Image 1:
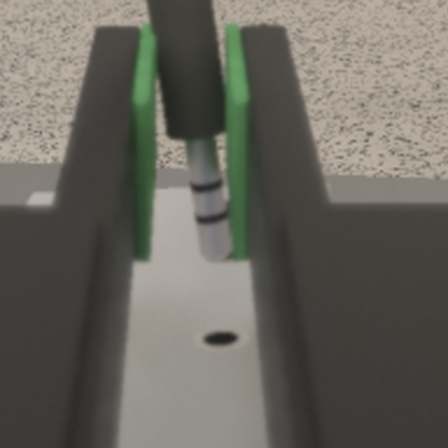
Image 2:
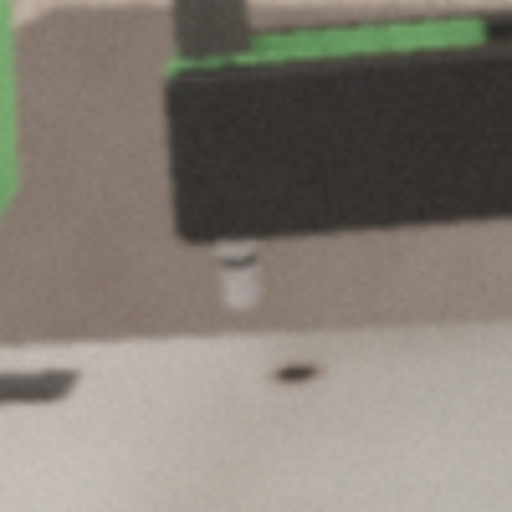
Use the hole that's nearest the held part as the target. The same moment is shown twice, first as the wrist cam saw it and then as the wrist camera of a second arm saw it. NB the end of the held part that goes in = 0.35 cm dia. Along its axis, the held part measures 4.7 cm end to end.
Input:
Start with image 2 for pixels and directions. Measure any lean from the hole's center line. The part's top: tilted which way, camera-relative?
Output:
Toward the camera.

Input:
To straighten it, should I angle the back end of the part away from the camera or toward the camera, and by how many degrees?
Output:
Away from the camera, 4 degrees
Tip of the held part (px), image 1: [216, 255]
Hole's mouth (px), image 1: [220, 339]
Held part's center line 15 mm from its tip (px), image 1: [197, 121]
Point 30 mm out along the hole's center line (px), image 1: [200, 62]
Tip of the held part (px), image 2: [242, 302]
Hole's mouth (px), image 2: [296, 373]
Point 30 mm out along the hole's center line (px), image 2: [268, 66]
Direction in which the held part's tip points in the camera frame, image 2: [0.09, 0.98, 0.20]
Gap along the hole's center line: 7.4 mm
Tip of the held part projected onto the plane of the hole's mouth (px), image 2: [249, 377]
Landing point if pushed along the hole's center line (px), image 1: [221, 321]

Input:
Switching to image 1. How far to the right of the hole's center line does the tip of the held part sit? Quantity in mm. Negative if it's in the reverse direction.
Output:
0.2
